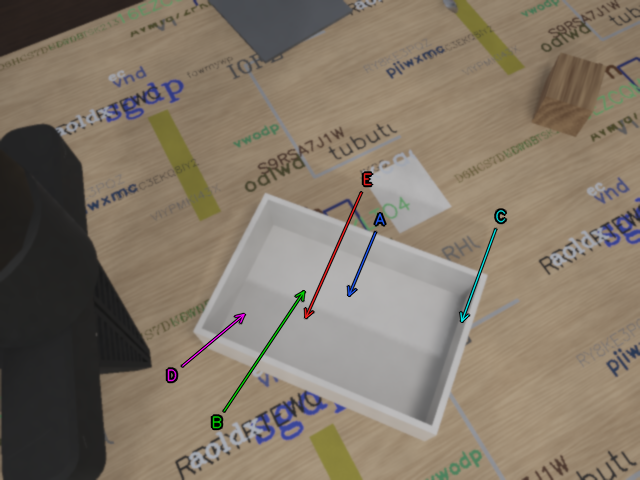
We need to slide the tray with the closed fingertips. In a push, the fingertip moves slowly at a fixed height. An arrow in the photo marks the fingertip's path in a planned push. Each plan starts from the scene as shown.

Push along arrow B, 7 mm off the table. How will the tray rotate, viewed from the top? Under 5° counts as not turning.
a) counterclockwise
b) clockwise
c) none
b

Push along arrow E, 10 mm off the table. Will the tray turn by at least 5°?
Yes

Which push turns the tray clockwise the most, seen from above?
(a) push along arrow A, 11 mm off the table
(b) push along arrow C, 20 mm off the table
(b)
